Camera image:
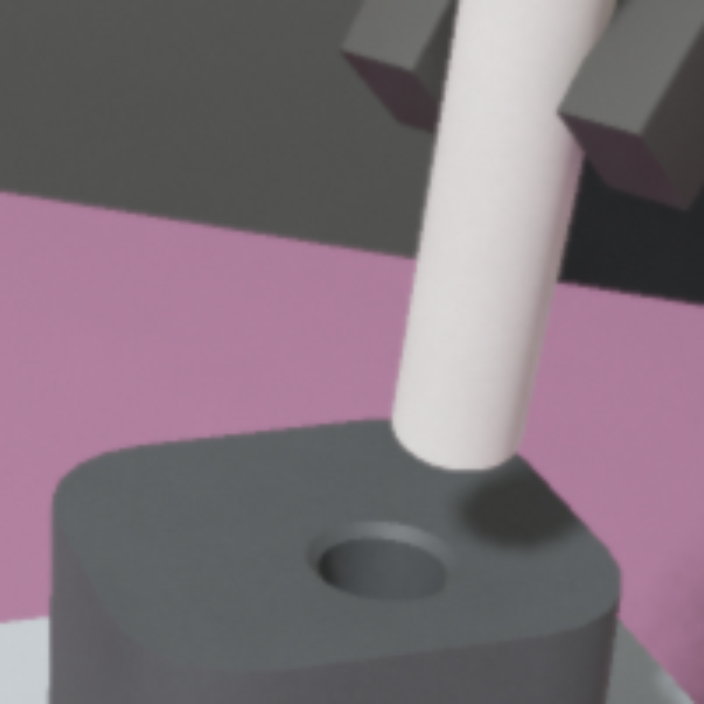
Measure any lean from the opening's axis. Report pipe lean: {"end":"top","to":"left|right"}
{"end":"top","to":"right"}
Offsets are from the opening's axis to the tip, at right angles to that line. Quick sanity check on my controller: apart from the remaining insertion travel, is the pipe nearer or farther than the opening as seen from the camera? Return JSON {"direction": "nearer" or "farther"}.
{"direction": "nearer"}
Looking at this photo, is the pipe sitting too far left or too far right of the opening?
It's sitting too far right.
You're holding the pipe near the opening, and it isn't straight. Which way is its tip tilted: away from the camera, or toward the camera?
away
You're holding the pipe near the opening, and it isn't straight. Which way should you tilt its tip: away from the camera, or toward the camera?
toward
